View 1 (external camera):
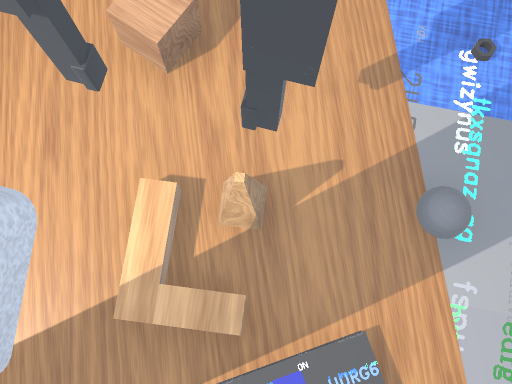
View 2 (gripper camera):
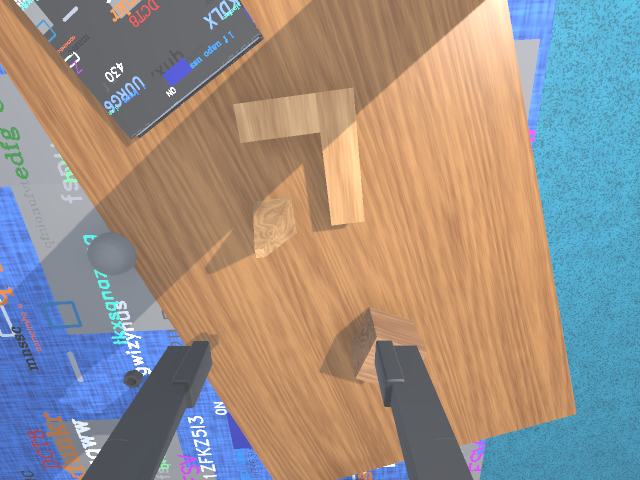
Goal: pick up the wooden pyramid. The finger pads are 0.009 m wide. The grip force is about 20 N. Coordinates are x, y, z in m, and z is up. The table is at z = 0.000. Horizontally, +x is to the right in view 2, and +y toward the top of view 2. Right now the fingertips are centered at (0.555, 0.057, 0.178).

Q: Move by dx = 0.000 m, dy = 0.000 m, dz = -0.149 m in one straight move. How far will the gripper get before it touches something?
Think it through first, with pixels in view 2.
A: Path of the gripper's tip: (293, 352) to (306, 231)
Height above the table: 0.178 m to 0.030 m
After 0.100 m, a finger hits the wooden pyramid at (254, 248).
Answer: About 0.100 m
